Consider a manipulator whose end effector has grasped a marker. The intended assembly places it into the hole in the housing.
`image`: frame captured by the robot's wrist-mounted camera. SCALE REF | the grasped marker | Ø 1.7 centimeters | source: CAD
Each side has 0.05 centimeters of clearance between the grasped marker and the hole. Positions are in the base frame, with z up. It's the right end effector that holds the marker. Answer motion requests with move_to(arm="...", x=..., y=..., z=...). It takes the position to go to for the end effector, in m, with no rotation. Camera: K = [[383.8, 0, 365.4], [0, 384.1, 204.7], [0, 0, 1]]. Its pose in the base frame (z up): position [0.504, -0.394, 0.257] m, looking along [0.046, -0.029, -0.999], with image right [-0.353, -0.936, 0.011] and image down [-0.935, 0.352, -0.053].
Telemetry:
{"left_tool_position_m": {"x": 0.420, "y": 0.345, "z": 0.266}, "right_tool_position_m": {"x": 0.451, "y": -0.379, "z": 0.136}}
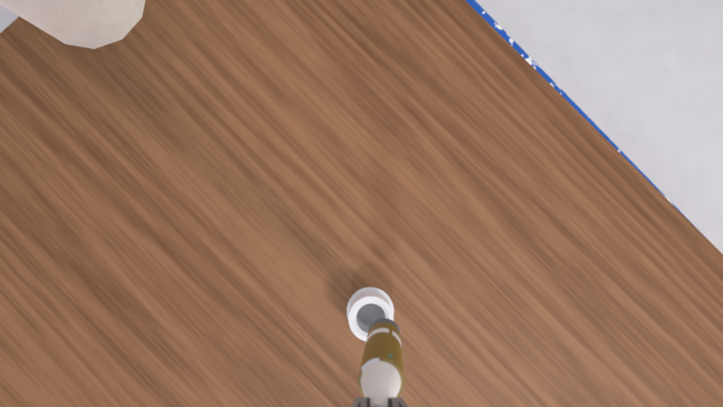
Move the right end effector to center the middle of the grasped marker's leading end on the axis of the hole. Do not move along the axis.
move_to(arm="right", x=0.454, y=-0.373, z=0.136)
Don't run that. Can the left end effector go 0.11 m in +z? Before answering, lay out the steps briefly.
Now at {"x": 0.420, "y": 0.345, "z": 0.266}
Move by {"x": 0.000, "y": 0.000, "z": 0.110}
x: 0.420 + 0.000 = 0.420
y: 0.345 + 0.000 = 0.345
z: 0.266 + 0.110 = 0.376
Answer: move_to(arm="left", x=0.420, y=0.345, z=0.376)
